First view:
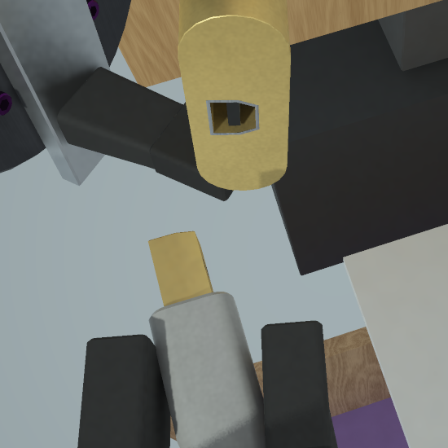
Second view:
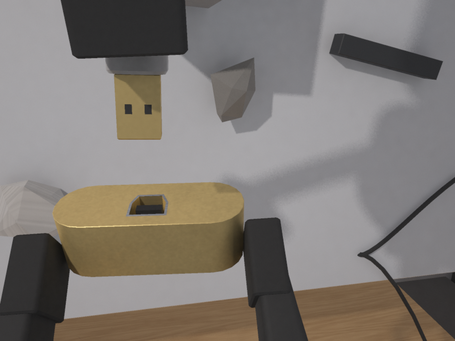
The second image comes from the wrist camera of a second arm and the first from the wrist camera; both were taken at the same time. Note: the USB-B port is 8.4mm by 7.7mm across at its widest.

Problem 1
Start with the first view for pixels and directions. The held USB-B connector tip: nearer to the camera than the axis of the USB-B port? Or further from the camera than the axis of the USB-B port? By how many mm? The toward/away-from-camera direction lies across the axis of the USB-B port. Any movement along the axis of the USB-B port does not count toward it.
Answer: 3.4 mm further
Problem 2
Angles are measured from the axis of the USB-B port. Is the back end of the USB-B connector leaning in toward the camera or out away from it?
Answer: away
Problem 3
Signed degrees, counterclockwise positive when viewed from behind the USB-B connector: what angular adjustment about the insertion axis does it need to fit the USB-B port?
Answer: -5
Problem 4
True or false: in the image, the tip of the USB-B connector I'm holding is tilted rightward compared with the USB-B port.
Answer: False
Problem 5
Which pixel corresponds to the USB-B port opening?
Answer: [233, 117]
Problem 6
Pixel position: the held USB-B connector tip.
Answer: [175, 243]
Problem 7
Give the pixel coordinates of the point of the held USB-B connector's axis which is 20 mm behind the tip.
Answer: [205, 357]
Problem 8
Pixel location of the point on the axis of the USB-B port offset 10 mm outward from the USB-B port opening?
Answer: [234, 164]
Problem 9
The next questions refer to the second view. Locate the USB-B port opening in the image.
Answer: [148, 204]
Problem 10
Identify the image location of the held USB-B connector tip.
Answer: [141, 135]
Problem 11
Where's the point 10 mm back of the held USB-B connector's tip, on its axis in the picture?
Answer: [139, 83]
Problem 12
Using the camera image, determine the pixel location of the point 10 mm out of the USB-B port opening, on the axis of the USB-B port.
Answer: [143, 170]
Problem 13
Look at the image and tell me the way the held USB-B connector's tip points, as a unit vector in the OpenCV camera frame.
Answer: [-0.03, 0.96, 0.29]
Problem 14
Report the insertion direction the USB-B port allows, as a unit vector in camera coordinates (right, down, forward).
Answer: [0.01, 0.86, 0.51]
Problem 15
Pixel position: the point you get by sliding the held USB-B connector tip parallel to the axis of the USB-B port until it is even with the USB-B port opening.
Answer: [154, 230]
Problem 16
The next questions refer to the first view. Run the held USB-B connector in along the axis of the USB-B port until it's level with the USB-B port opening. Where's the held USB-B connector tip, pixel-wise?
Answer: [178, 127]
